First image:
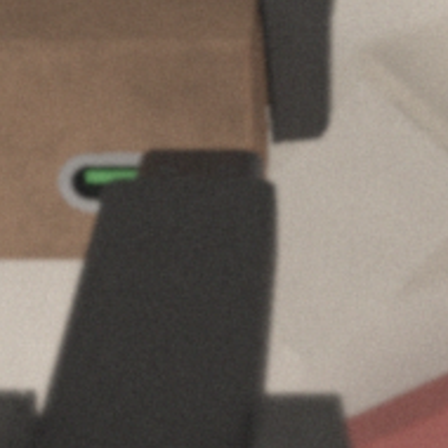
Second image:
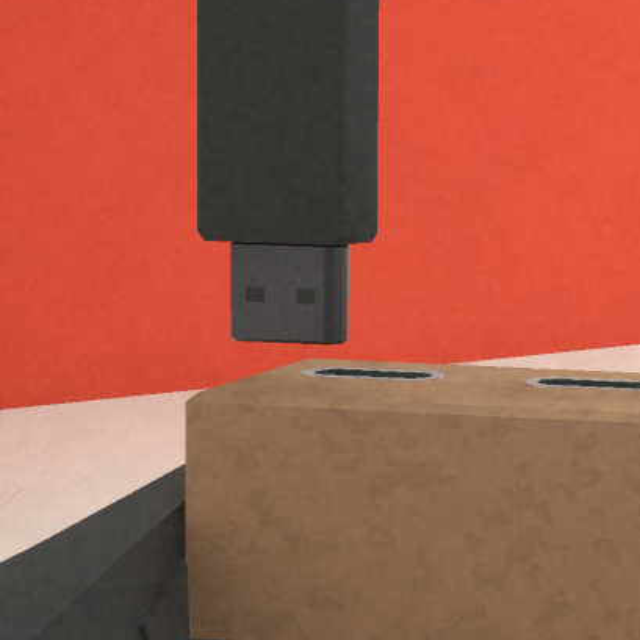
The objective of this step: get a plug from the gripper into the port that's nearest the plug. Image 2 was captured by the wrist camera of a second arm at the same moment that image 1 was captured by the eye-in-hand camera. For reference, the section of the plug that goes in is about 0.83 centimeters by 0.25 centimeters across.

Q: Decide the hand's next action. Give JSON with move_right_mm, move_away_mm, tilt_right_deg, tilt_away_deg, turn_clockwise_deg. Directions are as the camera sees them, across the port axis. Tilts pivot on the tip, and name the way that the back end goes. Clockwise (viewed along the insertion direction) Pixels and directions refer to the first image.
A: {"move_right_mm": -4.1, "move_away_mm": 3.9, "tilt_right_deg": 0, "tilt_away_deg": 0, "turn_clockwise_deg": -1}
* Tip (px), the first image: (202, 163)
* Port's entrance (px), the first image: (134, 182)
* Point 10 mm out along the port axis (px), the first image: (114, 258)
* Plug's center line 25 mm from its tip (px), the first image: (162, 383)
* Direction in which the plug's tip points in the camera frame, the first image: [-0.01, -0.42, 0.91]
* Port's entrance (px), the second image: (373, 374)
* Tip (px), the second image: (289, 341)
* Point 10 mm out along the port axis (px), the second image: (375, 235)
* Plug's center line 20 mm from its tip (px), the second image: (290, 53)
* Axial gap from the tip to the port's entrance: 2.5 mm
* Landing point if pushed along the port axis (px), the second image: (289, 377)
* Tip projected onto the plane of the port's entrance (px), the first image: (205, 146)
